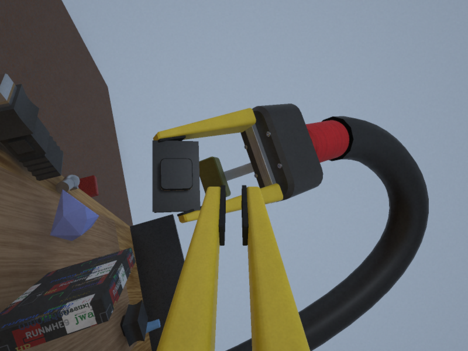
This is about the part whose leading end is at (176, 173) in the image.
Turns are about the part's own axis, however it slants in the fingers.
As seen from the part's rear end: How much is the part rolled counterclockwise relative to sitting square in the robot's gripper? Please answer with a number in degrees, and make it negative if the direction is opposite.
17
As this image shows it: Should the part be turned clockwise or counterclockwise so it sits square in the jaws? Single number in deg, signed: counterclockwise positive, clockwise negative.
17
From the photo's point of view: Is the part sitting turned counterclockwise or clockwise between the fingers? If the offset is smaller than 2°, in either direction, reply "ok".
Clockwise
